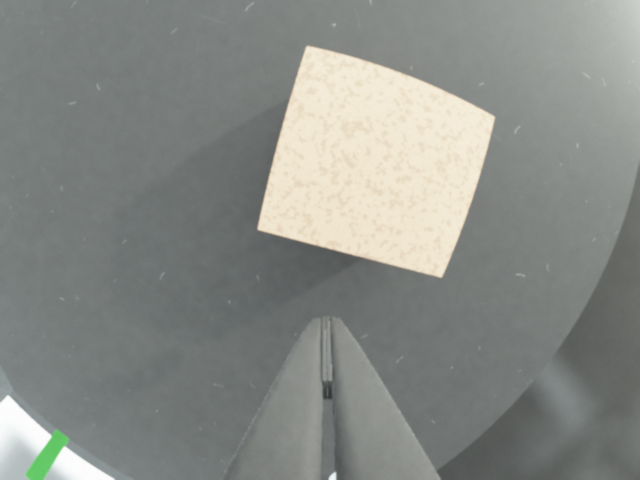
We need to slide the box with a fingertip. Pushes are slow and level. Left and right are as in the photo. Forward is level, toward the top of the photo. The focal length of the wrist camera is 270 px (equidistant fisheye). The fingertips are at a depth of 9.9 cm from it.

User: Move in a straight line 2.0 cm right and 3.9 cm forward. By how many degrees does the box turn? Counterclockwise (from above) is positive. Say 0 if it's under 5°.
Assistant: 15

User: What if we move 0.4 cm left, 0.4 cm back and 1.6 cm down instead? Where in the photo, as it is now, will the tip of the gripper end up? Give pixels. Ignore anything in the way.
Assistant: (316, 311)
